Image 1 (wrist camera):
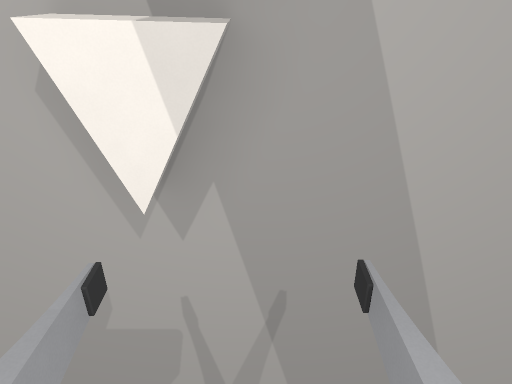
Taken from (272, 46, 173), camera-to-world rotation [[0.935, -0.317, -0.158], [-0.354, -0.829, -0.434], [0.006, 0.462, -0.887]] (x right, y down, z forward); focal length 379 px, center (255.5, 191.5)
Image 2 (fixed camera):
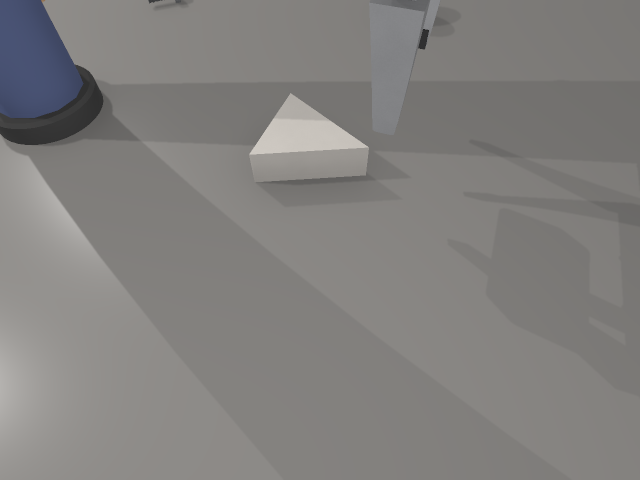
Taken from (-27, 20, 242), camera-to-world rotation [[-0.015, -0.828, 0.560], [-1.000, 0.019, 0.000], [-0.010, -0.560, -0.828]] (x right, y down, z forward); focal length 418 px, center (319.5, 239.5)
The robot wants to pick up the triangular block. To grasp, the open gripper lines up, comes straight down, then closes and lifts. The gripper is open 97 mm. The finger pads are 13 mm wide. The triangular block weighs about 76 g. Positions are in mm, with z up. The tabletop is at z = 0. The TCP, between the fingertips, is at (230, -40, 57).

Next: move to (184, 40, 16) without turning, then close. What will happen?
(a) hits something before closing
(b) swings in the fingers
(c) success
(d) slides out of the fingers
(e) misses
a

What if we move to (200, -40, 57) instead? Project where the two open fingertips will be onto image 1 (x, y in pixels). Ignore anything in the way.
(40, 296) and (283, 293)

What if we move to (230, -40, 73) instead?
(89, 304) and (366, 301)

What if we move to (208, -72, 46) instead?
(109, 323) and (321, 321)

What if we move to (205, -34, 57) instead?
(41, 280) and (290, 277)

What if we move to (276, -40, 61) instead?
(213, 245) and (483, 243)
